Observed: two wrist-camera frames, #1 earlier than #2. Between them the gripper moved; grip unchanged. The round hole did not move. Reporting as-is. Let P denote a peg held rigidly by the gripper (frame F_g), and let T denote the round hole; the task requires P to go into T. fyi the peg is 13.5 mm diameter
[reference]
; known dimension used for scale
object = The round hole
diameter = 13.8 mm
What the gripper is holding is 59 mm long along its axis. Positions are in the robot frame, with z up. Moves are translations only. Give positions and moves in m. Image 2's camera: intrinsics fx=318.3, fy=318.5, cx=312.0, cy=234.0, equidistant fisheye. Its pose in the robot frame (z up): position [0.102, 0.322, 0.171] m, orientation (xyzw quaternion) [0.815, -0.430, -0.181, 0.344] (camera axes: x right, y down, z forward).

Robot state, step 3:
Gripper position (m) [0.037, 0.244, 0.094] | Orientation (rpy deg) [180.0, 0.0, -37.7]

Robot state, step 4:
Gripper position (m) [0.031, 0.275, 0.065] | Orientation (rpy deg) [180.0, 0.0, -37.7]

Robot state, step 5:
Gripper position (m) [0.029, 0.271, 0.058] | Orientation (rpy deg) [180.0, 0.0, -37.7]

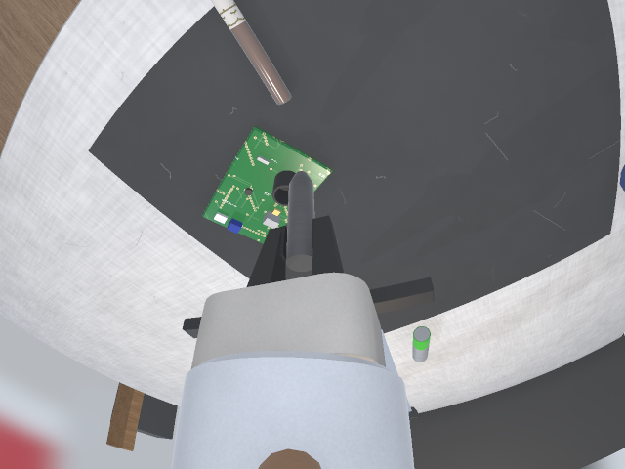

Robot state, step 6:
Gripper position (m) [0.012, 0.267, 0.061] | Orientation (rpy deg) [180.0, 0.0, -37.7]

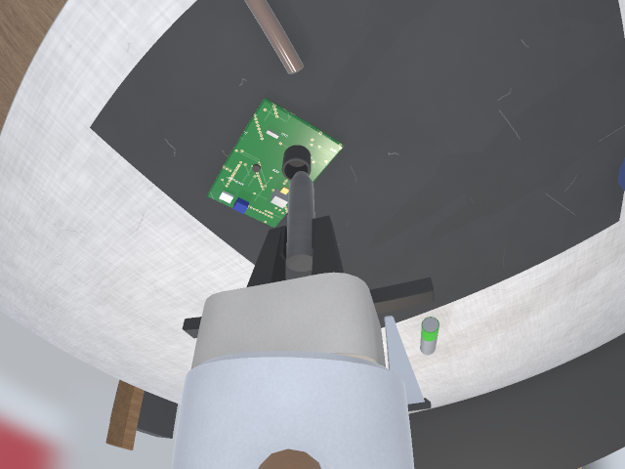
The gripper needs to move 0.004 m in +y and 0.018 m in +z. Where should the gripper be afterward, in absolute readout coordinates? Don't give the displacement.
[0.012, 0.271, 0.079]
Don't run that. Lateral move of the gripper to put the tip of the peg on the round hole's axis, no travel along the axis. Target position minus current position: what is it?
[0.000, 0.003, 0.000]
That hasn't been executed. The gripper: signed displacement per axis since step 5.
[-0.017, -0.004, 0.003]
